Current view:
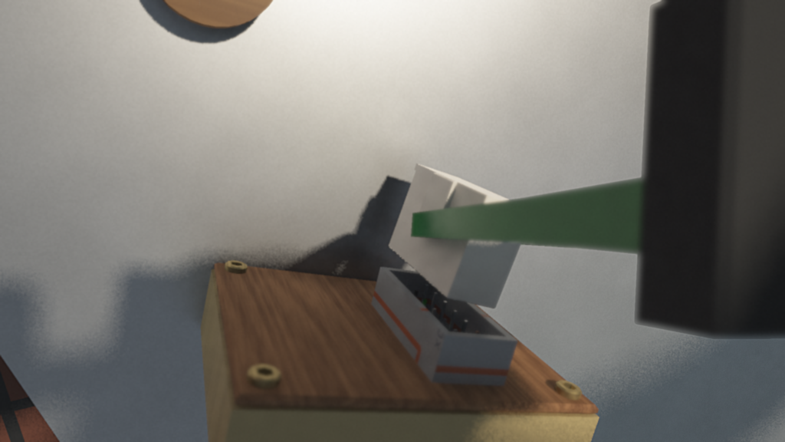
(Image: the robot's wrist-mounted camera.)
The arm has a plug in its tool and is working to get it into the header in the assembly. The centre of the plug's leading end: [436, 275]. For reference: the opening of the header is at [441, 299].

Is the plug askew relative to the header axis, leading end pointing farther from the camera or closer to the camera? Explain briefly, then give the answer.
If it were straight, the plug would be seen about 75° from end-on
It's seen about 78° from end-on
Its tail end leans 78 - 75 = 3° farther from the camera, so its leading end points closer to the camera
So: closer
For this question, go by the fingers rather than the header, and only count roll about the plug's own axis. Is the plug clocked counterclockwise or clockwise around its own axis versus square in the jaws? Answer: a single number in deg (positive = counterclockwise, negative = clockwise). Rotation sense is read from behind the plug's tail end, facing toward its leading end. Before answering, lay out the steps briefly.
Across its leading end, its midline runs from [414, 269] to [458, 280]
Square in the fingers, that would run from [414, 269] to [458, 280]
So it's rolled about 0°
So: 0
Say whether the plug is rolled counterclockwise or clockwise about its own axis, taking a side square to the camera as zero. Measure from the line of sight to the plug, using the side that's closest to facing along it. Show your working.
Across its leading end, its midline runs from [414, 269] to [458, 280]
Square to the camera, that would run from [411, 265] to [461, 284]
So it's rolled about 32° counterclockwise
So: counterclockwise
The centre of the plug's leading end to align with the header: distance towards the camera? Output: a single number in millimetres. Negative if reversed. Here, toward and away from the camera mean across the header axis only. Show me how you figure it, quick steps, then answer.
Leading end at [436, 275], header at [441, 299]
Gap along the axis ≈ 3.5 mm
Pushed straight in, it lands at [433, 286]
Its miss has a component of 10.2 px farther from the camera
Scale that way ≈ 1.09 px/mm
Offset = 10.2 / 1.09 = 9.4 mm
So: 9.4
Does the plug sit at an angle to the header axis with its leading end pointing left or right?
left
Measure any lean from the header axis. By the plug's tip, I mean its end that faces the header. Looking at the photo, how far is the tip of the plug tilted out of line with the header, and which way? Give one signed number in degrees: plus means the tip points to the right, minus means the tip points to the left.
-5°
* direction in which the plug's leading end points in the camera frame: [-0.34, 0.93, 0.15]
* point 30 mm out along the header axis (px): [472, 187]
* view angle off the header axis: 73°
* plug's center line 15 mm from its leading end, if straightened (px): [450, 222]
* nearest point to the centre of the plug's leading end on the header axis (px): [445, 287]
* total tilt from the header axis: 6°
